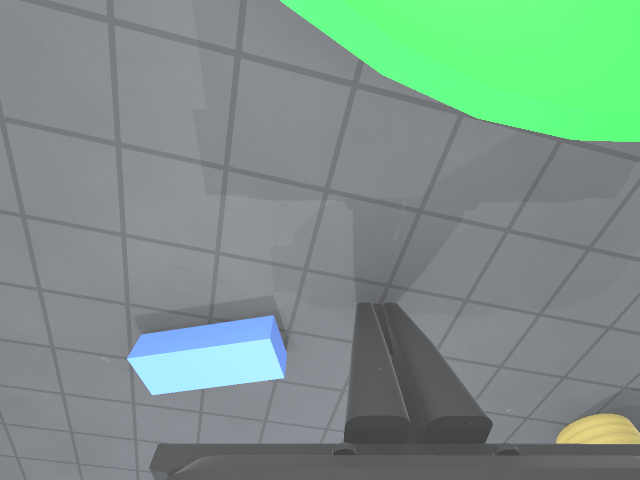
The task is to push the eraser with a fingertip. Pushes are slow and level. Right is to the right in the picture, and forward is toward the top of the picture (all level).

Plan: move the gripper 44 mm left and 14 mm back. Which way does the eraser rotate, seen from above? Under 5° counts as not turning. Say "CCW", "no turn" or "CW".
no turn
